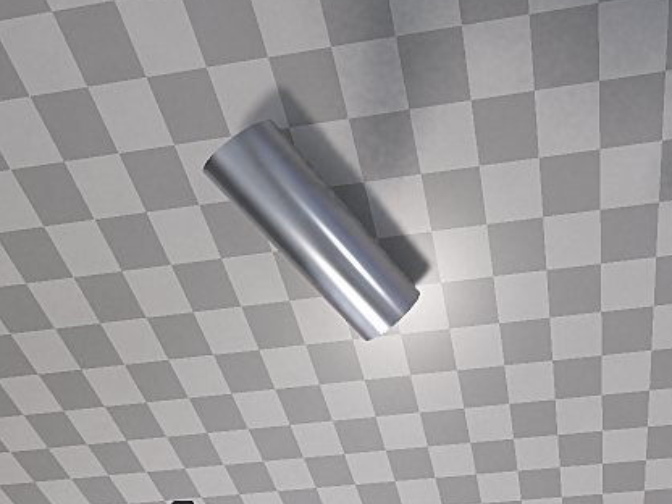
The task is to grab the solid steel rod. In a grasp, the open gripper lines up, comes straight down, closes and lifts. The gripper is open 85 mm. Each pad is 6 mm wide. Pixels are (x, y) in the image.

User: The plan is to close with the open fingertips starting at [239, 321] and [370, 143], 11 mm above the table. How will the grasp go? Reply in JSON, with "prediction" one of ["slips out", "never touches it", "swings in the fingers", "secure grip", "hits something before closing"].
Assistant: {"prediction": "secure grip"}
